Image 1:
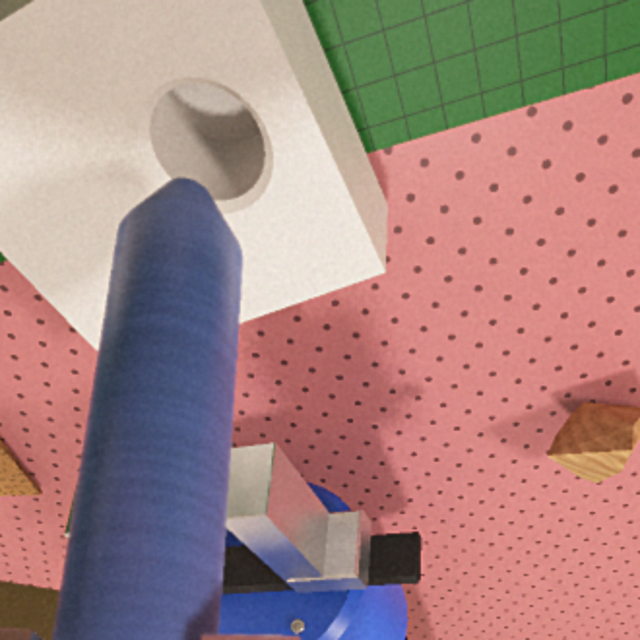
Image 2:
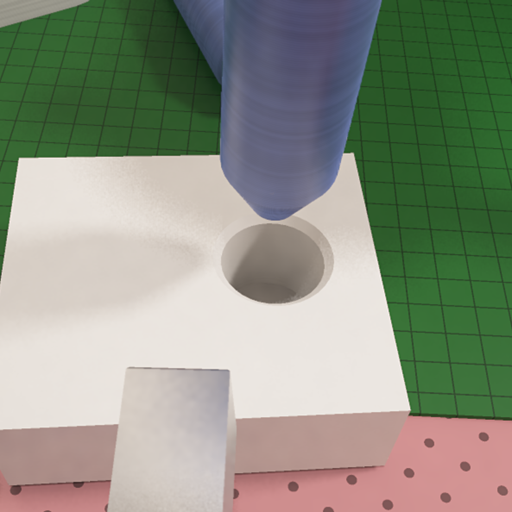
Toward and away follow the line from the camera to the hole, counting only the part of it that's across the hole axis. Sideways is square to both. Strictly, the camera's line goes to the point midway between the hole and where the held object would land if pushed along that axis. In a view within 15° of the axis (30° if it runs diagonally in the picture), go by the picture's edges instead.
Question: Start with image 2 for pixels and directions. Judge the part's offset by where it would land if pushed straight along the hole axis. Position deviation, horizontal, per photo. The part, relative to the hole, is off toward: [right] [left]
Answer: Left
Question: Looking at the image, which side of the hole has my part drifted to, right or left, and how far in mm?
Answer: Left, 1.2 mm
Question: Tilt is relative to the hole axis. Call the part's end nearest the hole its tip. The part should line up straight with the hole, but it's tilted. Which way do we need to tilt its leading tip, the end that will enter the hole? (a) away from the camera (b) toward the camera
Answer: b
